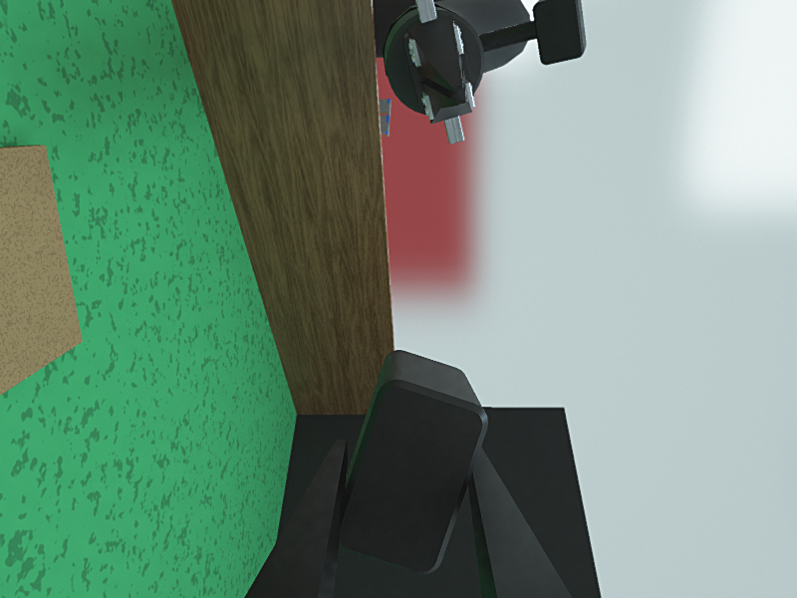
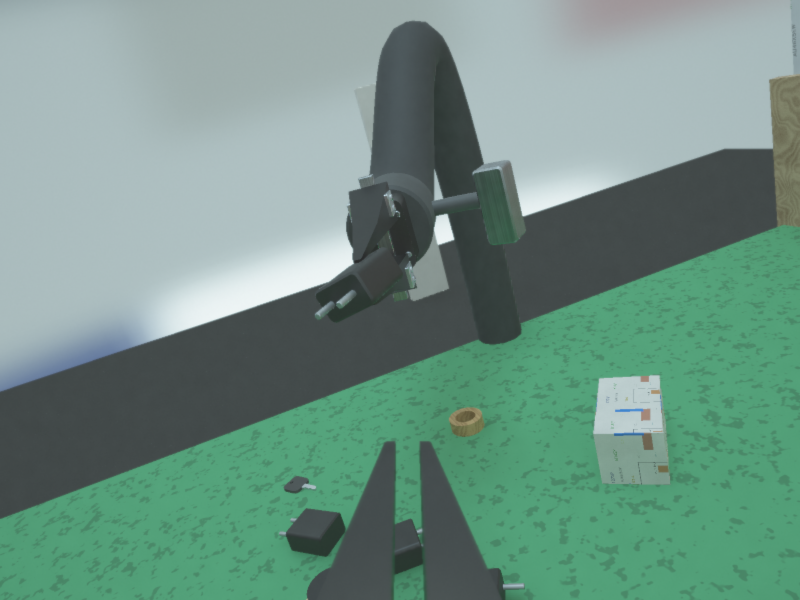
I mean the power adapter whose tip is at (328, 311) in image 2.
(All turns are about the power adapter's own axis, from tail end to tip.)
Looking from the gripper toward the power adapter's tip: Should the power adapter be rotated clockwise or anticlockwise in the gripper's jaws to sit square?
anticlockwise

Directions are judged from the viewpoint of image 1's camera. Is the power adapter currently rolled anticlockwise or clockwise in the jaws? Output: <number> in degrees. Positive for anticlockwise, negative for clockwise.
-19

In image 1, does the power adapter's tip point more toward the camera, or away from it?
away

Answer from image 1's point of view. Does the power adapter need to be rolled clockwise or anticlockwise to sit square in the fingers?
anticlockwise
